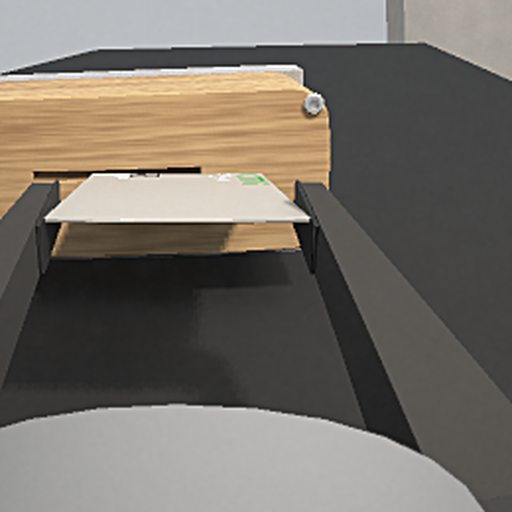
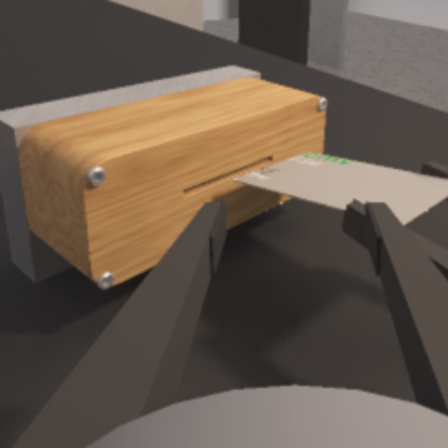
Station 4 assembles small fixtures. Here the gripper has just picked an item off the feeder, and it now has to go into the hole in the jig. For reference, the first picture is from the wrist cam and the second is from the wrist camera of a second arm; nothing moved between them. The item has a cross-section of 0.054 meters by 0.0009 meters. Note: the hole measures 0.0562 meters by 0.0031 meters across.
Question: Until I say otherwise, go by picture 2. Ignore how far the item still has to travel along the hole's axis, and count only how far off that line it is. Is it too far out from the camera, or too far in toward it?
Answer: Too far out from the camera, 17 mm.
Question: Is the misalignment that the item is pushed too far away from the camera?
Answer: Yes
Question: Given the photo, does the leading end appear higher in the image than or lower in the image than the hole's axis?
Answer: higher
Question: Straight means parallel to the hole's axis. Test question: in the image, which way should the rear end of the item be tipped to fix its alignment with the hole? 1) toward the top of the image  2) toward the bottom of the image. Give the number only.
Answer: 2
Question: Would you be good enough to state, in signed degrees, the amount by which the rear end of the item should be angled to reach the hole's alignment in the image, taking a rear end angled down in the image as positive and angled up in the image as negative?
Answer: +7°
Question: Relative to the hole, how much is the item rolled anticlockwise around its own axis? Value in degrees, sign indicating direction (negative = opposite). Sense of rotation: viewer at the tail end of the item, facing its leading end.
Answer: -2
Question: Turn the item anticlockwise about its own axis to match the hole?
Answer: yes
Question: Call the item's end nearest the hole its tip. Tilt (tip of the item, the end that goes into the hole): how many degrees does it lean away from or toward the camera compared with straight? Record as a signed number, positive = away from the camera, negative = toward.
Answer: 4°
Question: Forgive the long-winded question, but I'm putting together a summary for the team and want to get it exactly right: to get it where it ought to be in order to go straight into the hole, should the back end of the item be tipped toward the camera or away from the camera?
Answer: Away
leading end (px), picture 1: (177, 175)
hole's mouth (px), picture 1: (115, 175)
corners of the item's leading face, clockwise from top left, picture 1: (97, 173), (256, 173), (256, 176), (97, 176)
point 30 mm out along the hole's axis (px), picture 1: (107, 199)
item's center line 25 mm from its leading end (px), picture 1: (177, 184)
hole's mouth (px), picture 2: (231, 174)
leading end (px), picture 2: (273, 165)
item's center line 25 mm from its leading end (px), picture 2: (313, 174)
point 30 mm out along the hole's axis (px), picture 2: (278, 195)
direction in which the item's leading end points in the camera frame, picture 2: [-0.76, -0.12, 0.64]
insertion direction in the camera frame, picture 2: [-0.76, -0.25, 0.60]
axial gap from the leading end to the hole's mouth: 8 mm
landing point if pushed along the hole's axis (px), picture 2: (261, 160)
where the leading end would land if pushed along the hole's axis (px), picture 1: (177, 169)
